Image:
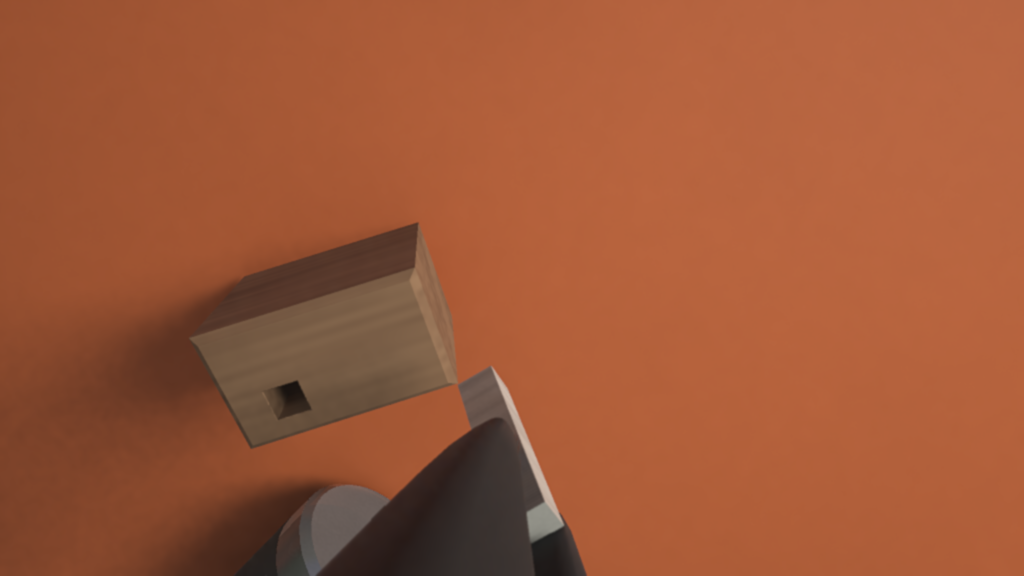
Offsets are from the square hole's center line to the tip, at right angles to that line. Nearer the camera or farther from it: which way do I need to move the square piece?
Farther from it.

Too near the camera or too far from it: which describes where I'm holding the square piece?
Too near the camera.

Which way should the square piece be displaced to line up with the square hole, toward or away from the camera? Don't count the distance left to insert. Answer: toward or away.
away

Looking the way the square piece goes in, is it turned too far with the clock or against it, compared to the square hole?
Against it

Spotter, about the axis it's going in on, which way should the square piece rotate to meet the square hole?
Clockwise

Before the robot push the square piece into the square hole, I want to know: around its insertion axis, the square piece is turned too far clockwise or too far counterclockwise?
Too far counterclockwise

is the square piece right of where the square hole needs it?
yes

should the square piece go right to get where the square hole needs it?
no

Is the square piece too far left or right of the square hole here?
right

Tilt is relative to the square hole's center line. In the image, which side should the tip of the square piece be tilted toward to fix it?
Right

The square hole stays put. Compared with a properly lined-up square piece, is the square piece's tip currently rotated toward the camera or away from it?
The tip is rotated 9° toward the camera.

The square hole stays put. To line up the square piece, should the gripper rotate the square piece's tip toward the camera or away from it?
Rotate the tip 9° away from the camera.

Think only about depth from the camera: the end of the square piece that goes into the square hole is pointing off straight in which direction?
Toward the camera
